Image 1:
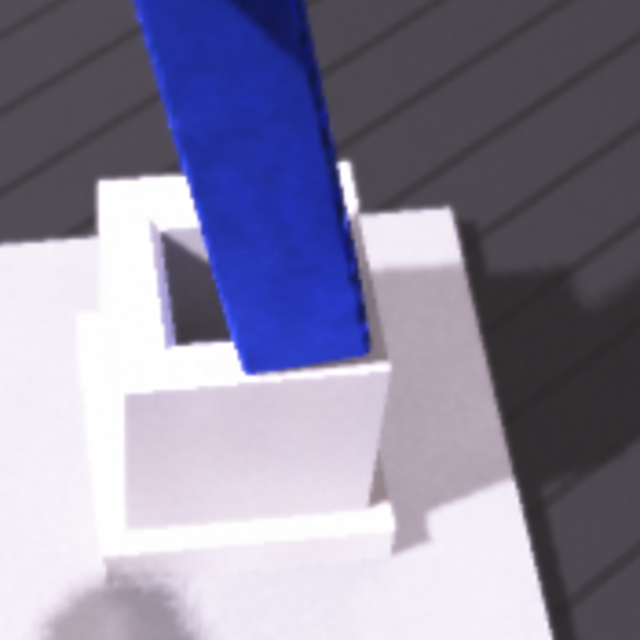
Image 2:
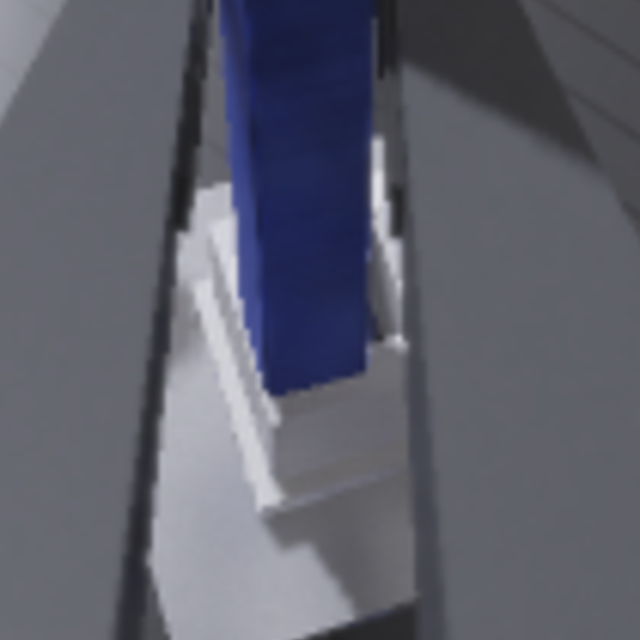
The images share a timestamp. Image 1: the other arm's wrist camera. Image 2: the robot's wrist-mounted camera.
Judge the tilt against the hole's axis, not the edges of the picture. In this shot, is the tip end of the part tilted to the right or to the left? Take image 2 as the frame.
It's tilted to the right.
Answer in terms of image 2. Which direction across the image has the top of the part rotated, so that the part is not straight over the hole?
Left
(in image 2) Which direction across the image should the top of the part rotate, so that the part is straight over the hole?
Right
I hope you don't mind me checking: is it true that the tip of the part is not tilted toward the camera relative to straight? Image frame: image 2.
No
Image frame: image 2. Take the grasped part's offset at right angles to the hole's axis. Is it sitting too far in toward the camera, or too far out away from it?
Too far in toward the camera
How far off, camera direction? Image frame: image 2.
5.6 mm too close to the camera.
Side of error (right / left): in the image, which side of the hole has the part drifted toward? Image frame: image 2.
Left
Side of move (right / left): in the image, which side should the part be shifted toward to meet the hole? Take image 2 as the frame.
Right
